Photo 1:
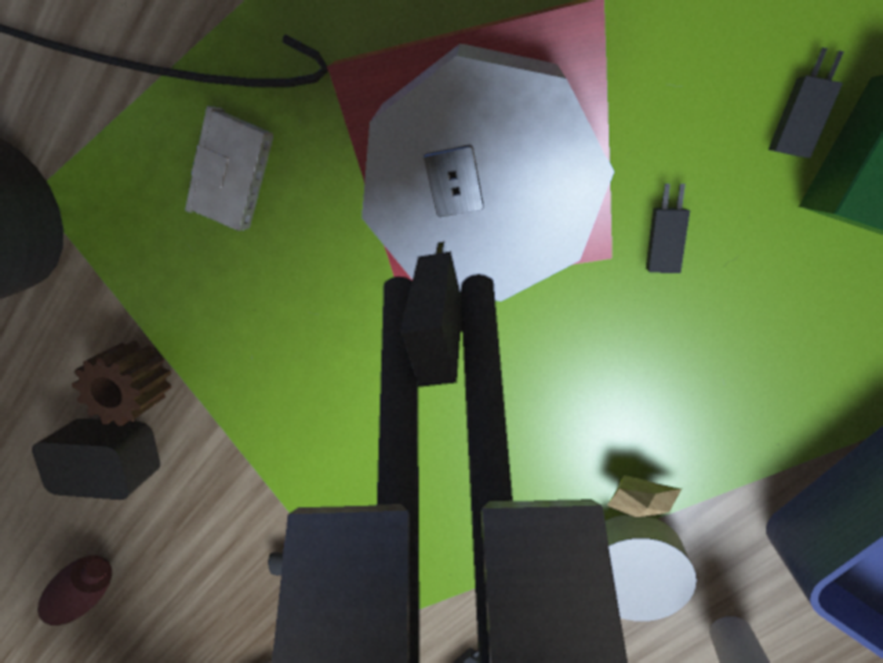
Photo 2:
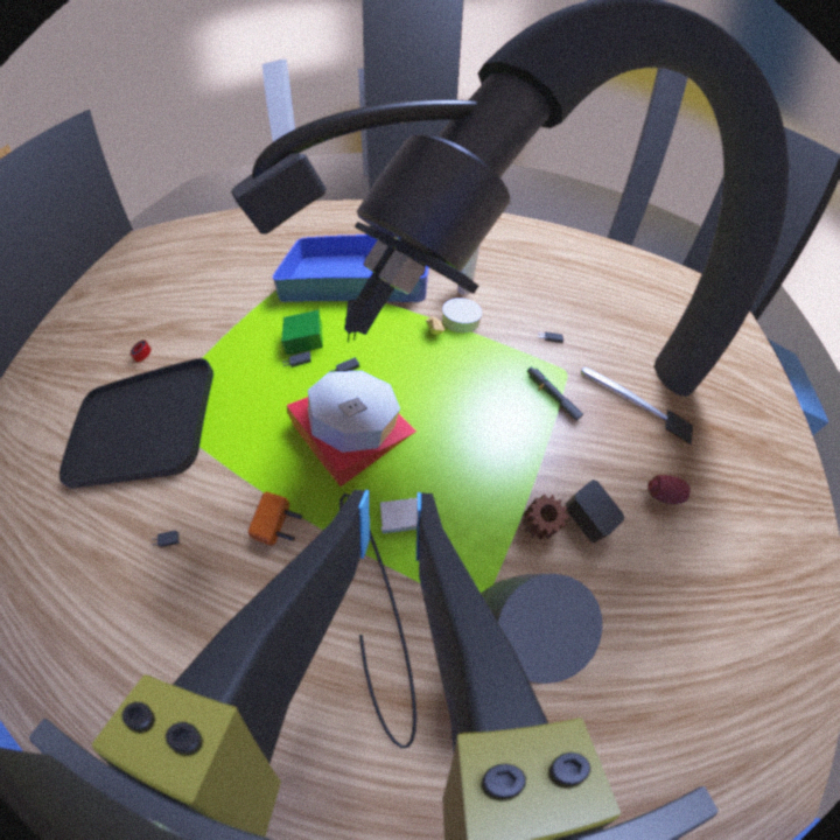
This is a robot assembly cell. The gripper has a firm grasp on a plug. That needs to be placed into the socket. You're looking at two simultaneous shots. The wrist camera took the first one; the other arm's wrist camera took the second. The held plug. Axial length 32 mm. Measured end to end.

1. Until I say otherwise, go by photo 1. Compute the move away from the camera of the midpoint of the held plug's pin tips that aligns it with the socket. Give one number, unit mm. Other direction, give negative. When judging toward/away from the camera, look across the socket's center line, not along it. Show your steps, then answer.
Photo 1: tip at (444, 256), socket at (454, 183)
Photo 2: tip at (351, 341), socket at (353, 405)
Let g be the gap along the axis, d the offset away from photo 1's camera, and s the offset to the right in photo 1
s ≈ 0.4 mm
In photo 1 it looks 13.9 mm out along the axis: 0.35 g + 0.94 d = 13.9
In photo 2 it looks 43.9 mm out along the axis: 0.73 g + 0.24 d + 0.64 s = 43.9
Solving: g = 62.6 mm, d = -8.5 mm
So: 8.5
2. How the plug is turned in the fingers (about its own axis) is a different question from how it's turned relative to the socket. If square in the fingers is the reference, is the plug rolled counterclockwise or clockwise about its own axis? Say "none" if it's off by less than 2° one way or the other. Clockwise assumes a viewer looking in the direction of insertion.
Counterclockwise
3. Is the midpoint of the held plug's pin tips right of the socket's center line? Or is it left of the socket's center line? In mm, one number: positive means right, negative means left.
0.4
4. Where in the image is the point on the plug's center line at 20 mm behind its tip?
(436, 314)
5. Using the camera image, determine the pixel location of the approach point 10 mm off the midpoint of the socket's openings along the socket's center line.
(452, 196)
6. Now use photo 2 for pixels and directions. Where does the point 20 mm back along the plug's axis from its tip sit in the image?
(355, 316)
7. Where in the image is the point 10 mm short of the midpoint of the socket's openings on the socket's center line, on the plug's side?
(354, 396)
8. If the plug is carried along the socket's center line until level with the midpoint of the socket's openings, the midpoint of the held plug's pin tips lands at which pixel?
(342, 406)
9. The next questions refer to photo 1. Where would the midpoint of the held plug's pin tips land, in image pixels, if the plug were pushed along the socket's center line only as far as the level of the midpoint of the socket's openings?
(459, 154)
